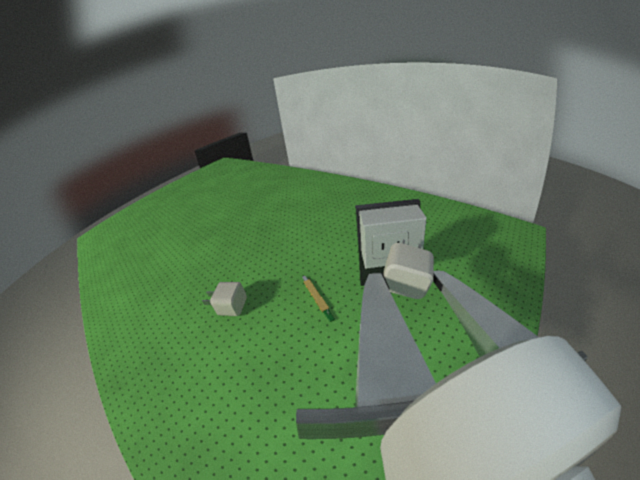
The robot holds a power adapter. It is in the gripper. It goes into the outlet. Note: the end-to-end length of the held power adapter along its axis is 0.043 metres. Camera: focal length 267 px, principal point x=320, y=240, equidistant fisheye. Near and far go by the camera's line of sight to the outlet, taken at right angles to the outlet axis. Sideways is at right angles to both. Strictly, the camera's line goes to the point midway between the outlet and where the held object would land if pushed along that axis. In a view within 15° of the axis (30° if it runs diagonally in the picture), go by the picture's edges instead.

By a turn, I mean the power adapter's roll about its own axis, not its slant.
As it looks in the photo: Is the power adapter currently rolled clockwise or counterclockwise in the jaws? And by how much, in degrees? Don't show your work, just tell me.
Clockwise, 6°
